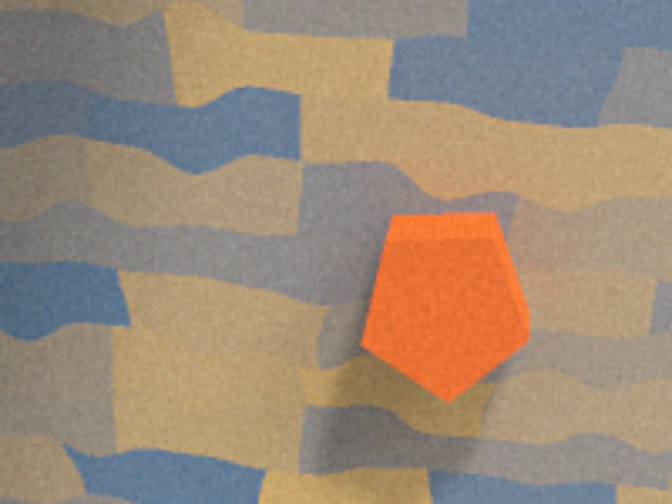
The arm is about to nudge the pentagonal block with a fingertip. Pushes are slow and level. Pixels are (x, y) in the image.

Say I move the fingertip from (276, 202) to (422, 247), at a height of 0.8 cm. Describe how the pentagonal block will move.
It slides, and turns clockwise by about 45° (seen from above).

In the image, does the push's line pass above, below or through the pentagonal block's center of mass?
Above it

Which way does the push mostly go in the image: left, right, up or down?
right
